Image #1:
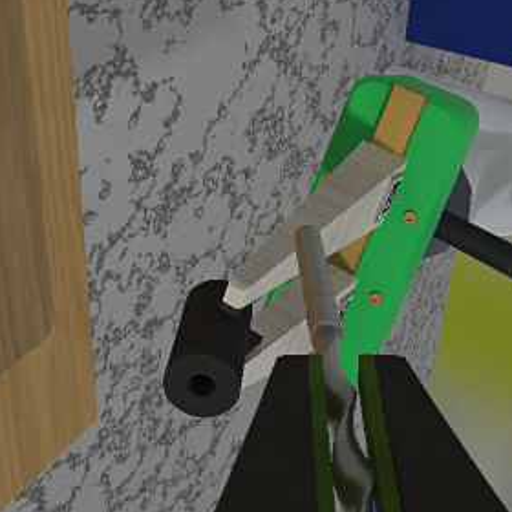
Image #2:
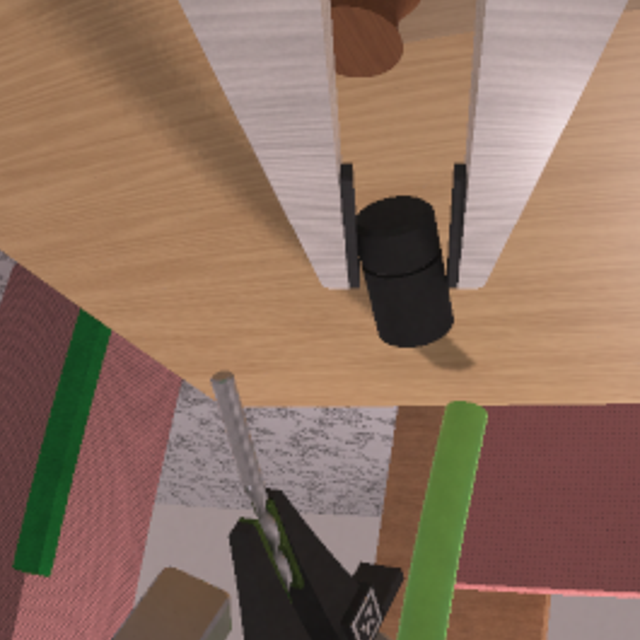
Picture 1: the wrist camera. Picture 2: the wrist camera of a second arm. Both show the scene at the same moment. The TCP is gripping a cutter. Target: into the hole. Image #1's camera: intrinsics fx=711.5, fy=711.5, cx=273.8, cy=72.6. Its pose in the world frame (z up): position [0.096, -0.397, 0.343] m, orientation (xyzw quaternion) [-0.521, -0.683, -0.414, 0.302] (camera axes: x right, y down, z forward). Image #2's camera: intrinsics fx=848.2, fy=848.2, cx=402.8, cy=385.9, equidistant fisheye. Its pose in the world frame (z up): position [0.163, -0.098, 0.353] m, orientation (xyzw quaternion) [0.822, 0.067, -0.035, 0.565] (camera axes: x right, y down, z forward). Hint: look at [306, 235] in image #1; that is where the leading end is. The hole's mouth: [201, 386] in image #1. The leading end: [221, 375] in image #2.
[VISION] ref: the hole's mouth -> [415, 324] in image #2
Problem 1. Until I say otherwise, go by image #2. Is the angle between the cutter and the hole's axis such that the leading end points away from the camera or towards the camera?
Away
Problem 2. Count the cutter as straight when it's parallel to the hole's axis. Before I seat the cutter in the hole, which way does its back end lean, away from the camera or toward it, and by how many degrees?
Toward the camera, by 6 degrees.
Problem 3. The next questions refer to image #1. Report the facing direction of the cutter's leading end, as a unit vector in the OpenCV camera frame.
[-0.06, -0.32, 0.94]
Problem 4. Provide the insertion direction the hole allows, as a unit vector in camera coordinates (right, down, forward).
[0.07, -0.32, 0.95]
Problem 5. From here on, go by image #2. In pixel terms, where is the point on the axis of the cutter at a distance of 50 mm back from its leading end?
[272, 547]
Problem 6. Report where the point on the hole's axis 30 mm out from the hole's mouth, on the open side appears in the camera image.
[437, 428]
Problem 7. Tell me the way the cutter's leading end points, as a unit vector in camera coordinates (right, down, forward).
[-0.14, -0.85, -0.51]
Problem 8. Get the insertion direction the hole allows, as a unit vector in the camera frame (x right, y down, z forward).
[-0.18, -0.77, -0.61]
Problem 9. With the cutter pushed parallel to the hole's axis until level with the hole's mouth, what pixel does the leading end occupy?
[220, 374]
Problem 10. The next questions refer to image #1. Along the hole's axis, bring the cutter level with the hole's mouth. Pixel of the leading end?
[306, 234]
